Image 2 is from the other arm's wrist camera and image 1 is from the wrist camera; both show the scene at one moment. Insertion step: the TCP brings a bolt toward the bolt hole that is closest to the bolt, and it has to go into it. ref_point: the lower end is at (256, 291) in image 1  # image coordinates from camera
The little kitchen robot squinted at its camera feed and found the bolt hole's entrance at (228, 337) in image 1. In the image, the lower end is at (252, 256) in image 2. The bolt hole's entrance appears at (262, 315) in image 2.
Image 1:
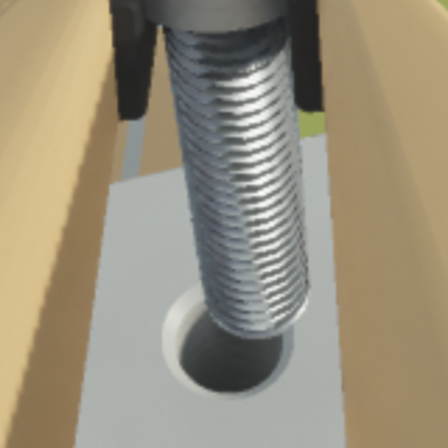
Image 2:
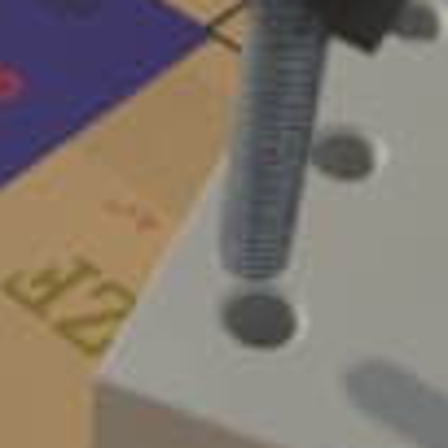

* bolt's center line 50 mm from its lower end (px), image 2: (290, 19)
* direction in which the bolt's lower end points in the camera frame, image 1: [0.10, 0.66, 0.74]
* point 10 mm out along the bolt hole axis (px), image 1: (222, 295)
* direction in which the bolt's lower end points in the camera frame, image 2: [-0.04, 0.66, 0.75]
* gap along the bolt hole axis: 11.7 mm
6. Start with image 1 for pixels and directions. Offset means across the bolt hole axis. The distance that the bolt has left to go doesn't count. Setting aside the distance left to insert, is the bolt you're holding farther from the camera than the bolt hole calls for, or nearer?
Nearer
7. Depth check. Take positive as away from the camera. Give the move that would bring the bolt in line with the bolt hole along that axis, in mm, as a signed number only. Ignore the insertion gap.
+0.9
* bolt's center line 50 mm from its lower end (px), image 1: (227, 32)
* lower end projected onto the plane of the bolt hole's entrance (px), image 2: (245, 301)
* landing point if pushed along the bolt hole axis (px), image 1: (262, 340)
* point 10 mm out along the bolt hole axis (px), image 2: (269, 276)
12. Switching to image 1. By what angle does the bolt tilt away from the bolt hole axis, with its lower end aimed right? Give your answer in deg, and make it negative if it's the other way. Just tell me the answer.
0
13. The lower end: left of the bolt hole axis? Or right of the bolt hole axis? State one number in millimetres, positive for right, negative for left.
3.8
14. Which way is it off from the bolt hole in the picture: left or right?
Right
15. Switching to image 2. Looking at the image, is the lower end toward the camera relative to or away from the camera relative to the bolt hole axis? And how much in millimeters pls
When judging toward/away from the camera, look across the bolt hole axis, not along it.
away, 2.2 mm
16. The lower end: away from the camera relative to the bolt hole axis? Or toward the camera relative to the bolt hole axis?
away
